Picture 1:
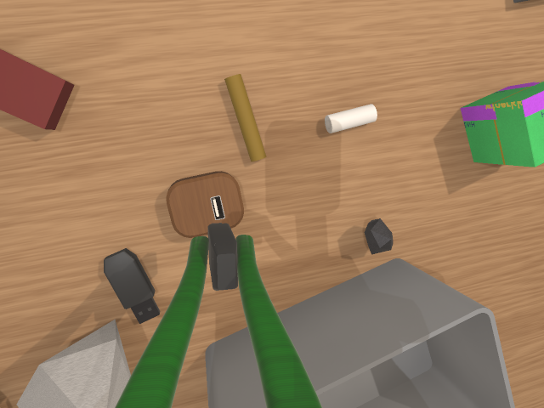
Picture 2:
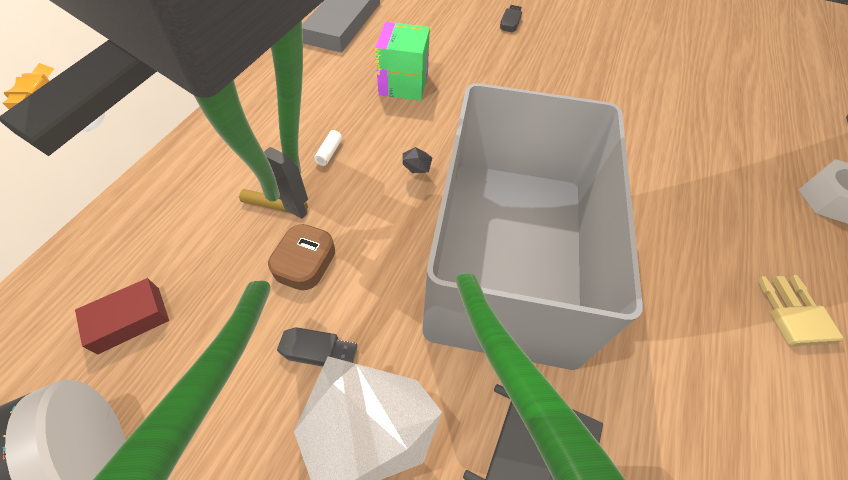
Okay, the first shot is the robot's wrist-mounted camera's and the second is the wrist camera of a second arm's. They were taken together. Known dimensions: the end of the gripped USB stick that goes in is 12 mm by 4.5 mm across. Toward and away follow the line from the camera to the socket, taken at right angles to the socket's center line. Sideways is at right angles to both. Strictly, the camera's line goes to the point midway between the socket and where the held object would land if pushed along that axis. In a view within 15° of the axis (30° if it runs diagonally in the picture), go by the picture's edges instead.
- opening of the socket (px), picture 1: (217, 207)
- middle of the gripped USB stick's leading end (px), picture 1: (217, 236)
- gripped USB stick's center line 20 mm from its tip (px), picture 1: (220, 250)
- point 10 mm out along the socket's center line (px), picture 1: (219, 211)
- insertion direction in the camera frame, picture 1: [-0.22, -0.18, 0.96]
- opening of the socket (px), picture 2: (308, 244)
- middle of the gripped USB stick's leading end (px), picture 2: (296, 211)
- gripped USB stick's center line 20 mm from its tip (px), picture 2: (287, 187)
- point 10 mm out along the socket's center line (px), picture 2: (305, 235)
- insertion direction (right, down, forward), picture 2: [-0.03, 0.55, 0.83]
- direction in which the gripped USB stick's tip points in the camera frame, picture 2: [-0.03, 0.55, 0.83]
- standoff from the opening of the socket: 40.4 mm
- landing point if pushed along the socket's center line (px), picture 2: (310, 251)
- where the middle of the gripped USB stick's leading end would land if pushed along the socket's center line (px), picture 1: (211, 216)
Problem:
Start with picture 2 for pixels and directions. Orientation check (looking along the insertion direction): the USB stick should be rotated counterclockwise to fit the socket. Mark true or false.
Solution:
True
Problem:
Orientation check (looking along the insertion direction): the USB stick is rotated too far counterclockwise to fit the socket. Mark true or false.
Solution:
False
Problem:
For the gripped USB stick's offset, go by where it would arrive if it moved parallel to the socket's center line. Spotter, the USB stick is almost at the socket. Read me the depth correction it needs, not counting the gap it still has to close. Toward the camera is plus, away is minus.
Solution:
-5.7 mm
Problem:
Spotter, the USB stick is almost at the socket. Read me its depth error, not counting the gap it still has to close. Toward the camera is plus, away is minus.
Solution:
+5.7 mm
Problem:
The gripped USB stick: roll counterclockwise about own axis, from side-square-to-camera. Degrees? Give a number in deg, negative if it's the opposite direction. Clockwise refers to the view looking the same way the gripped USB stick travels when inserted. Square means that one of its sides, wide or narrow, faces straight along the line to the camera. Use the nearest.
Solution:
34.3
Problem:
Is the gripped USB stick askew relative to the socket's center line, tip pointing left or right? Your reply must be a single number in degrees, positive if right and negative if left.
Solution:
0.0
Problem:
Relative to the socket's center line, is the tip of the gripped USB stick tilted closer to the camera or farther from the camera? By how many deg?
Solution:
0.0°
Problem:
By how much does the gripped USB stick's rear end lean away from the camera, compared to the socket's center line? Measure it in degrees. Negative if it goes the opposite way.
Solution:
0.0
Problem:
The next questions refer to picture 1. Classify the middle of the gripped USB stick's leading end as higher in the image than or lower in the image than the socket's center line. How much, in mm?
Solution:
4.6 mm lower
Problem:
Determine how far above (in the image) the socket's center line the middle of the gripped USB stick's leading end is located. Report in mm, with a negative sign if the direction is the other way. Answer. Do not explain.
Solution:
-4.6
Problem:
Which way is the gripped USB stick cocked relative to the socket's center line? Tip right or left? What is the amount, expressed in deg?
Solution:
0.0°
